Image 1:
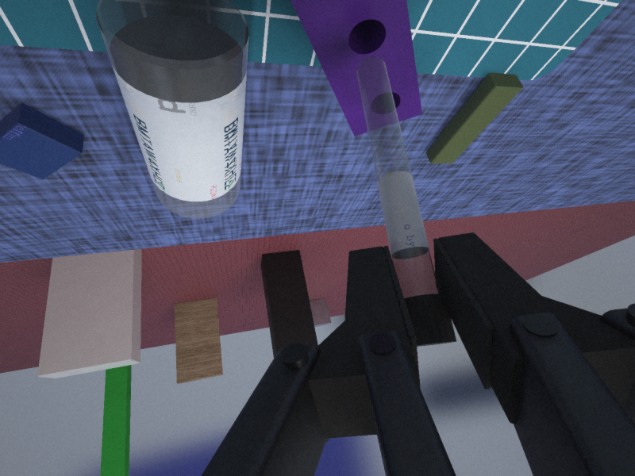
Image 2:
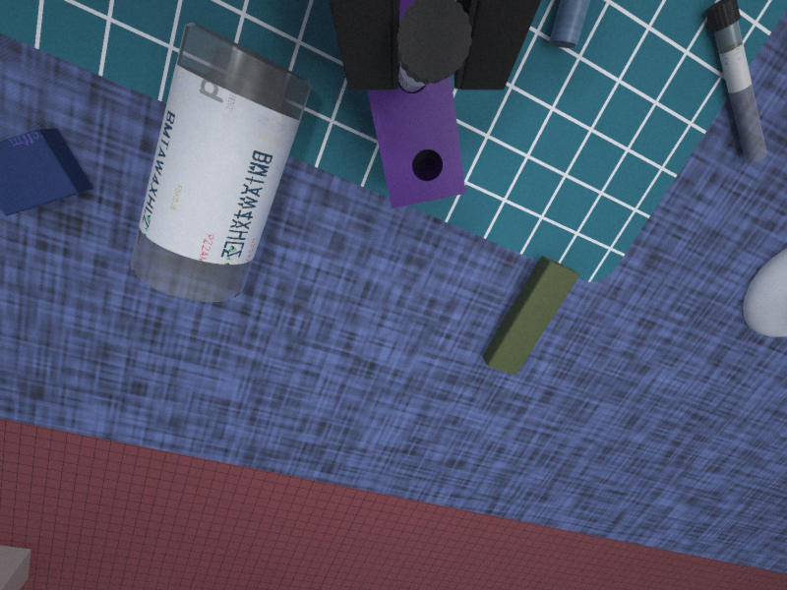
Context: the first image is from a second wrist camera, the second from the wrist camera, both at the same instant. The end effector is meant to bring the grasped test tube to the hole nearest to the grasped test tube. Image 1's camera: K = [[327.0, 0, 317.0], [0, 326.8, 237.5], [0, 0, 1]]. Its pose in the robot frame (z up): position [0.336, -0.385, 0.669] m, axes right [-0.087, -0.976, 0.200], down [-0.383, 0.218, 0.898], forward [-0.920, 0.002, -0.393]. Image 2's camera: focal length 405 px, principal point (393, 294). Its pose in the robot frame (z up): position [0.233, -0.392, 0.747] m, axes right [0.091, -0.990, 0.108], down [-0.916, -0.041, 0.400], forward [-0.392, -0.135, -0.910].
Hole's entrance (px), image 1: (367, 37)
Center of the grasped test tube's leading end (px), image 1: (370, 67)
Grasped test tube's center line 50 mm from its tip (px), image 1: (396, 189)
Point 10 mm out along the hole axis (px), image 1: (371, 57)
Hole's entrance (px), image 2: (412, 74)
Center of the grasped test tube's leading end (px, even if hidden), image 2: (411, 77)
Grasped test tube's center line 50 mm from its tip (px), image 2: (419, 64)
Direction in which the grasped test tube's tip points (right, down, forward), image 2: [0.00, -0.42, 0.91]
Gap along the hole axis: 13 mm
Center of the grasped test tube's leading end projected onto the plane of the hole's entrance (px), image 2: (410, 79)
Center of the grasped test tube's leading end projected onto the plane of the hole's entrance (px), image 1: (365, 41)

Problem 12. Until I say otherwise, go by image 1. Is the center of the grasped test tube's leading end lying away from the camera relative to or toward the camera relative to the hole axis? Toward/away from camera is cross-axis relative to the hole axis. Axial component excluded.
Away

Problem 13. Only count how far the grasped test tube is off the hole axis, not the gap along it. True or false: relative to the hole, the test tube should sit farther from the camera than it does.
False

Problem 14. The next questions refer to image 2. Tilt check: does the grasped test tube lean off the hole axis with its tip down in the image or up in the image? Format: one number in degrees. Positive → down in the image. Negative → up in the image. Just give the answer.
0
